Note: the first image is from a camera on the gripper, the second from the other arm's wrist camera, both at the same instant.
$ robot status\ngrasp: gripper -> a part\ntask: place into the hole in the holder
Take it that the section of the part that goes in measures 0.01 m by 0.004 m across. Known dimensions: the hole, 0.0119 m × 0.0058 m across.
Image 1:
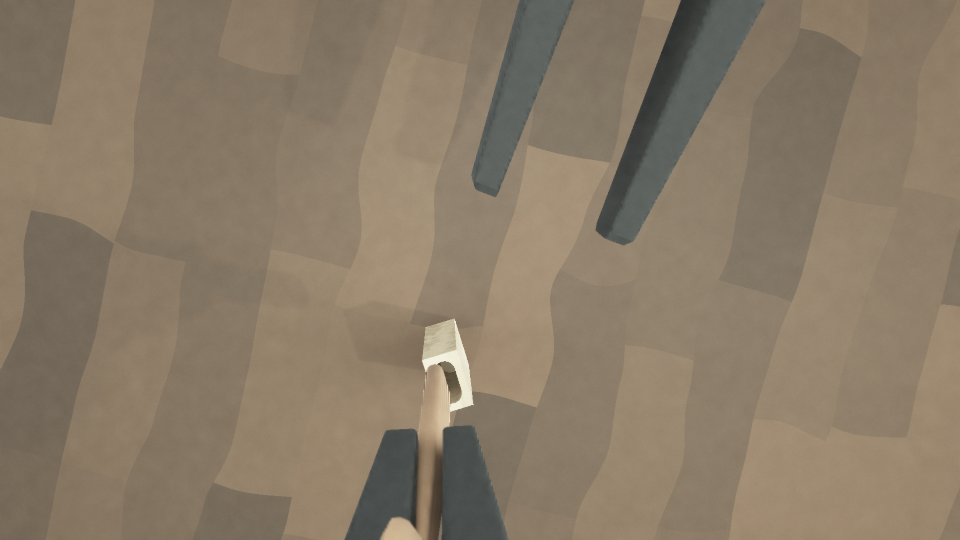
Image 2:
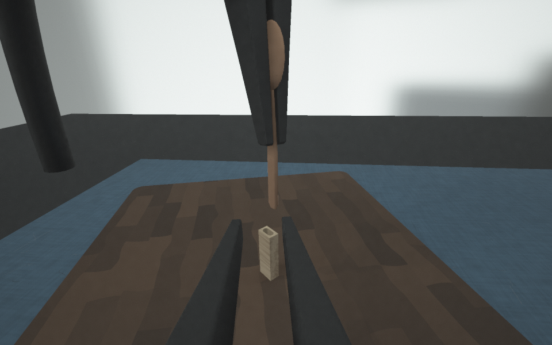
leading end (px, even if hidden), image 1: (438, 379)
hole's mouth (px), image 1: (447, 382)
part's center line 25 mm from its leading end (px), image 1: (436, 413)
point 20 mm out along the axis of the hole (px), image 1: (448, 403)
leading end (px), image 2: (273, 207)
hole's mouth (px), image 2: (268, 231)
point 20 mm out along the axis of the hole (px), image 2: (267, 211)
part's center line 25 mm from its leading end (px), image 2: (272, 178)
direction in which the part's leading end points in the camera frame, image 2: [0.01, 0.94, 0.35]
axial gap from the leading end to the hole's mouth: 27.2 mm
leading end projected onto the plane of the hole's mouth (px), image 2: (273, 236)
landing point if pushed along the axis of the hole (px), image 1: (439, 354)

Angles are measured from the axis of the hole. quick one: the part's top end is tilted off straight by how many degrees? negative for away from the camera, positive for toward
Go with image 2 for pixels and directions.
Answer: -2°

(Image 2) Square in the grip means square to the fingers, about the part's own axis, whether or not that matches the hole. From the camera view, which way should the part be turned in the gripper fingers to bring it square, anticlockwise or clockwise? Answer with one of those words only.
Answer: clockwise

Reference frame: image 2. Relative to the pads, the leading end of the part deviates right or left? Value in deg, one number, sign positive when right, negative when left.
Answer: -1

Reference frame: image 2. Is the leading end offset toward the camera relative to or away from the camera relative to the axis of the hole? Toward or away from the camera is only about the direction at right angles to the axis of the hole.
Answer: toward
